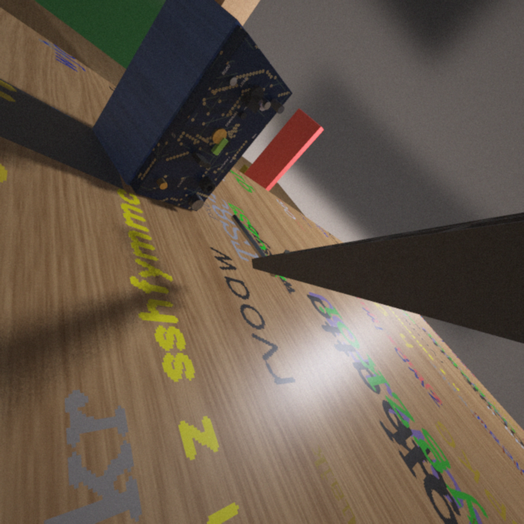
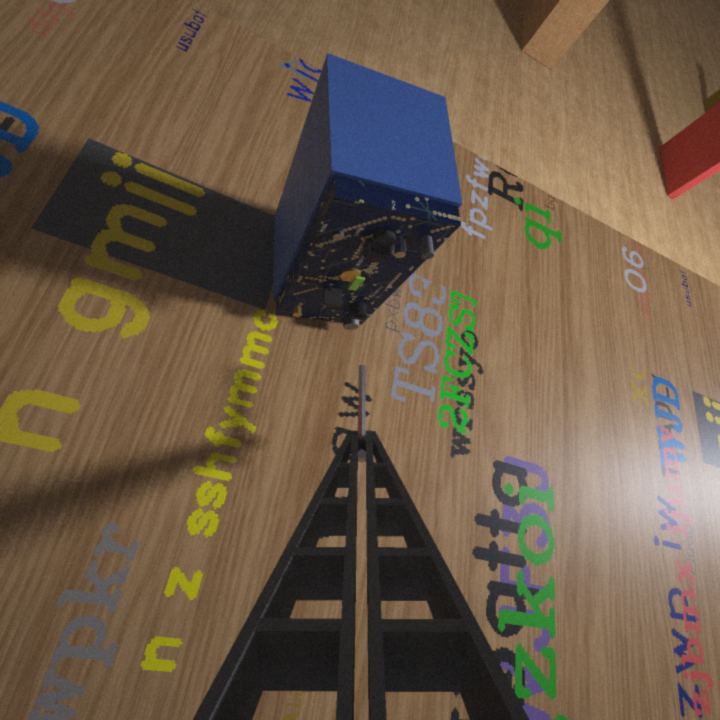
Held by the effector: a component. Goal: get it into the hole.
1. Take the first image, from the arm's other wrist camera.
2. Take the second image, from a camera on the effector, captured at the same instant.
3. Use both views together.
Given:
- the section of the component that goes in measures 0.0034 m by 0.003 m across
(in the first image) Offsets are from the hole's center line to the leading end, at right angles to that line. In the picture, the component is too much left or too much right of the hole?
Too much right
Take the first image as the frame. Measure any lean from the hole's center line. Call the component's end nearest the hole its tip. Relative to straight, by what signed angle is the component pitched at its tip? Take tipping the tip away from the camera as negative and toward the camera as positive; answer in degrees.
-3.5°
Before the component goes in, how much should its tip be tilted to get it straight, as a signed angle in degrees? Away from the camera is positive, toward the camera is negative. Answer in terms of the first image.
-3.5°
